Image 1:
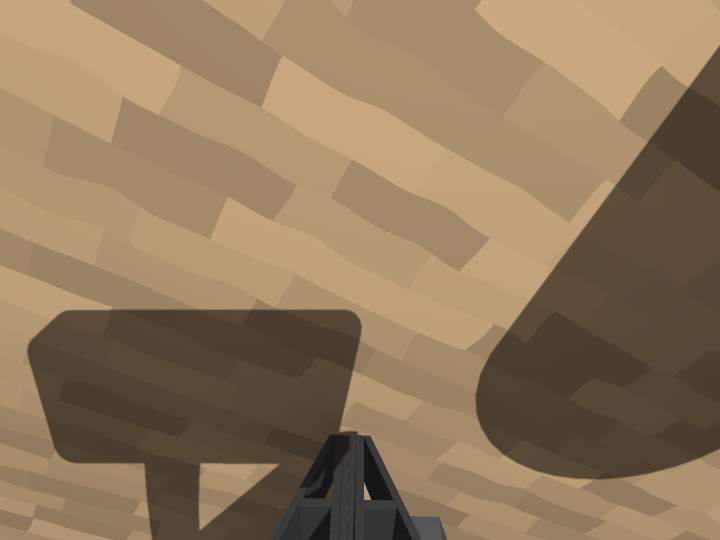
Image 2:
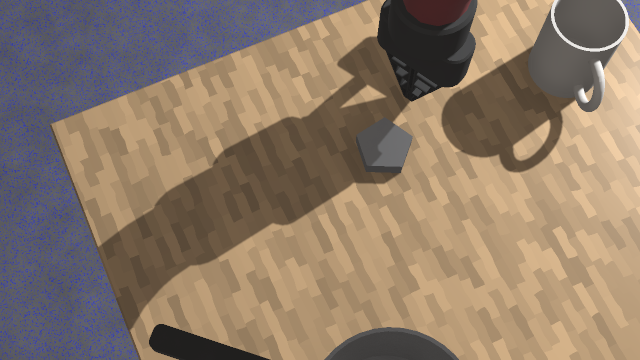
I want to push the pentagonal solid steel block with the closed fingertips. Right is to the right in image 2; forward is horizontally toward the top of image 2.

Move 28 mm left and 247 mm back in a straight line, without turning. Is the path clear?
No.
